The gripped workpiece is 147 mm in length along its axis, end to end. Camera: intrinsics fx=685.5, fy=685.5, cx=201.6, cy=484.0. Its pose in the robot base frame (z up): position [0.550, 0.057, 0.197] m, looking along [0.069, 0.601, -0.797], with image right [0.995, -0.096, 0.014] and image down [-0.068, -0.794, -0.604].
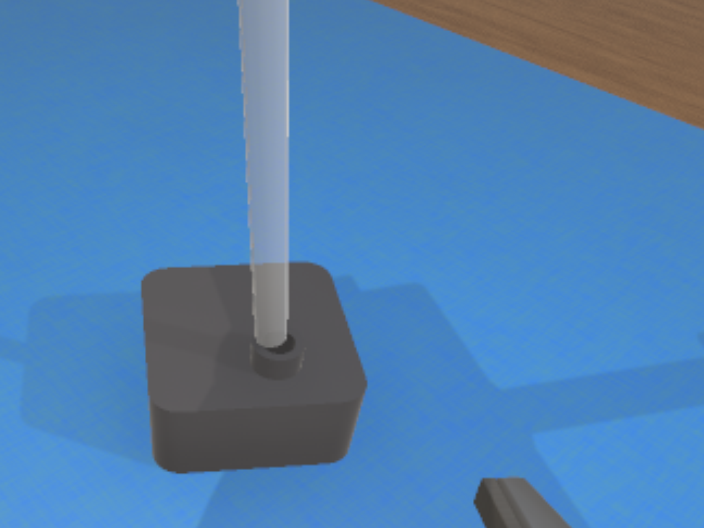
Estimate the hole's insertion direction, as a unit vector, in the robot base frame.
[0.00, 0.00, -1.00]
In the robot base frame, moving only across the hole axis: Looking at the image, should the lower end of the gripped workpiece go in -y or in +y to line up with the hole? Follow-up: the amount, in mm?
+y, 0.2 mm
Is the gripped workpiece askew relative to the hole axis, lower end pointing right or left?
Right
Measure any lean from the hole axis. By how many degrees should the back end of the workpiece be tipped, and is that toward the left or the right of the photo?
6°, toward the right.
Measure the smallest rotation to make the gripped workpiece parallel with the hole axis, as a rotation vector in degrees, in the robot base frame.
[-4, 7, 0]
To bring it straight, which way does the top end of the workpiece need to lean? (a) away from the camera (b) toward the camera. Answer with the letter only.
a
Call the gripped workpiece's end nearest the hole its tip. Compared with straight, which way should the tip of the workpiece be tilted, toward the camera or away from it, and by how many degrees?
Toward the camera, 5°
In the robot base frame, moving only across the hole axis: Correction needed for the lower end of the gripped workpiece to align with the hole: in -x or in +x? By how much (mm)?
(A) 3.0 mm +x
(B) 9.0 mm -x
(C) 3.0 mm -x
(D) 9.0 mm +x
A
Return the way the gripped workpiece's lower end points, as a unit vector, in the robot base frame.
[0.12, 0.06, -0.99]
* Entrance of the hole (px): (278, 342)
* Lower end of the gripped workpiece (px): (270, 335)
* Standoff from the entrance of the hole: 3.3 mm
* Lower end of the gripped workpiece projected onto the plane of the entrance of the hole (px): (270, 343)
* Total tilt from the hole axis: 8°
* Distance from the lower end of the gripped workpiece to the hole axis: 3.0 mm
